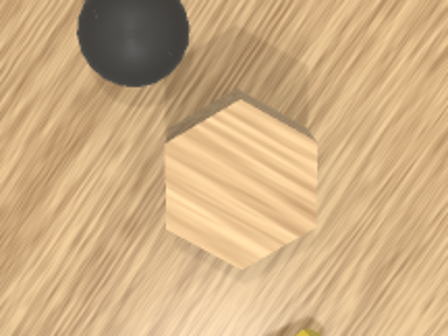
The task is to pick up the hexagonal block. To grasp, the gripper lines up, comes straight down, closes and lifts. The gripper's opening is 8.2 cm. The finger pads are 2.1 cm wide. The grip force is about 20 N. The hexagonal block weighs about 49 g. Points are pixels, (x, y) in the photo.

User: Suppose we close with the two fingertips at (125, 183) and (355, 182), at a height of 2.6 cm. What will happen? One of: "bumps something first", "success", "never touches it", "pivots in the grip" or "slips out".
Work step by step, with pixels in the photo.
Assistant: Way in: clear.
The fingers overlap it by 0.9 cm from their tips.
Width at the pads: 5.2 cm
Once gripped, the pads press on it head-on.
Weight: about 49 g
Center of mass: (239, 175), 0.1 cm horizontally from the middle of where it's gripped
The pads can hold that.
Answer: success
